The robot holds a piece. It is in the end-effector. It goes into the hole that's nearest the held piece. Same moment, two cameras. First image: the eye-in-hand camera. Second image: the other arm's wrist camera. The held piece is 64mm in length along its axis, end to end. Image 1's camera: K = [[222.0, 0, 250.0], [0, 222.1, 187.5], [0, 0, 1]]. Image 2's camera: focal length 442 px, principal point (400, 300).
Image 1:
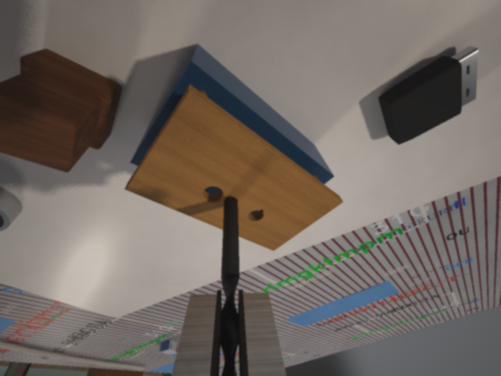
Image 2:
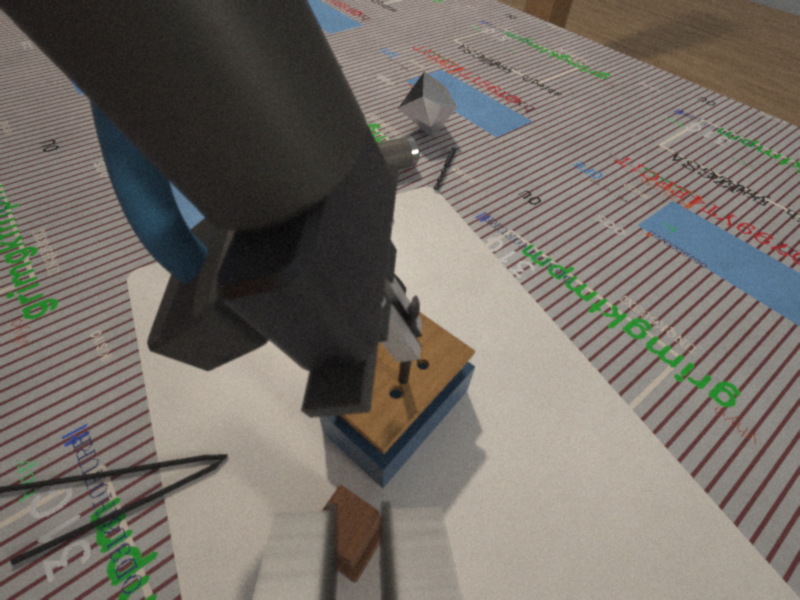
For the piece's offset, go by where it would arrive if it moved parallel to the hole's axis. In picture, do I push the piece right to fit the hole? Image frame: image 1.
No
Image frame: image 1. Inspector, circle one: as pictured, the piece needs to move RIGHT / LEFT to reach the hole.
Left
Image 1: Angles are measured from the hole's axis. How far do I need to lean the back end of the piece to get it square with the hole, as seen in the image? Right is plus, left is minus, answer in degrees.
3°
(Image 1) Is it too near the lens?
No
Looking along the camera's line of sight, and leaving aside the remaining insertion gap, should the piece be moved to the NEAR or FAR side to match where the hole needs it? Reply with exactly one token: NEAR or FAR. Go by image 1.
NEAR
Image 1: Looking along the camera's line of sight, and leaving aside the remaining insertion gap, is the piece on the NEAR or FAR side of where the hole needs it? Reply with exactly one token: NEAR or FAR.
FAR
